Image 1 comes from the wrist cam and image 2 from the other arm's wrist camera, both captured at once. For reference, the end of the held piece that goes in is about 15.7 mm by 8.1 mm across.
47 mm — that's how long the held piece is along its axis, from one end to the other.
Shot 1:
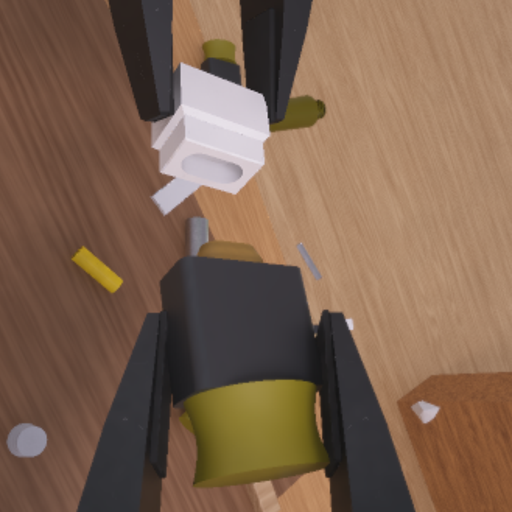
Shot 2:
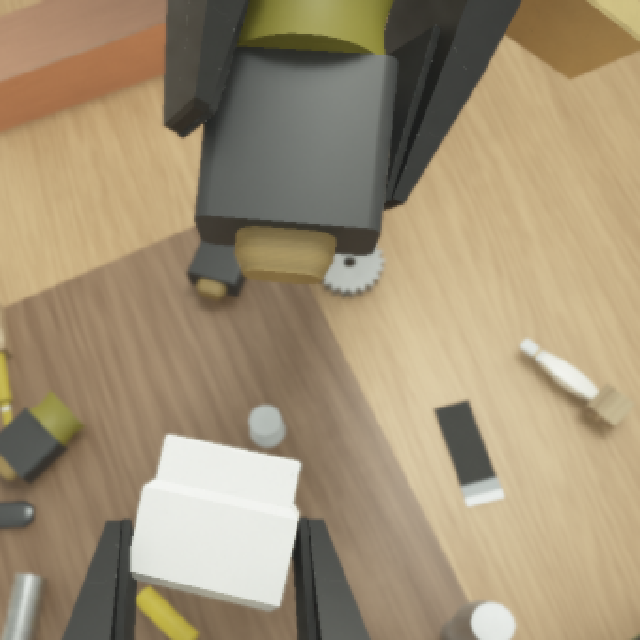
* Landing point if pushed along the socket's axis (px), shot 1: [220, 147]
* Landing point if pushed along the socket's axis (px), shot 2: [245, 450]
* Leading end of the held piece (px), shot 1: [226, 249]
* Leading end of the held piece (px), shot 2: [281, 277]
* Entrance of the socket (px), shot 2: [237, 448]
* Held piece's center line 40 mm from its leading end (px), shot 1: [258, 438]

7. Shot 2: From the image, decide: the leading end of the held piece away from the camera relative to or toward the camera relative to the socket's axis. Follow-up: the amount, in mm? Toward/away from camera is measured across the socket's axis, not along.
Toward, 8.2 mm

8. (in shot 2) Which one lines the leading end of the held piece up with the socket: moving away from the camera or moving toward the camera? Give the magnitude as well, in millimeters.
Away, 8.2 mm
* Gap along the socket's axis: 27.9 mm
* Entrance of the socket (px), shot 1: [212, 169]
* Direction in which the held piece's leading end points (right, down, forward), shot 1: [-0.16, -0.89, 0.42]
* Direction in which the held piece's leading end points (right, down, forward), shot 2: [-0.10, 0.99, -0.01]

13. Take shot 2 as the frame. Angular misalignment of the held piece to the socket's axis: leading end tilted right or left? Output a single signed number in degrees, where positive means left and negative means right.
-6

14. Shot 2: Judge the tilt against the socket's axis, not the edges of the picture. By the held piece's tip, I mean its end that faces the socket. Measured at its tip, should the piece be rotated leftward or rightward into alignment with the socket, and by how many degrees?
Leftward, 6°

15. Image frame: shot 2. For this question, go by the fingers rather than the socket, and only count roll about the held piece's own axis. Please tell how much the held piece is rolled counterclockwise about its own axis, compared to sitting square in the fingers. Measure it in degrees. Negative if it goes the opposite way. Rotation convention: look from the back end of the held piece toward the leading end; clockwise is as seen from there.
-29
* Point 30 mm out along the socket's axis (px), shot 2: [273, 275]
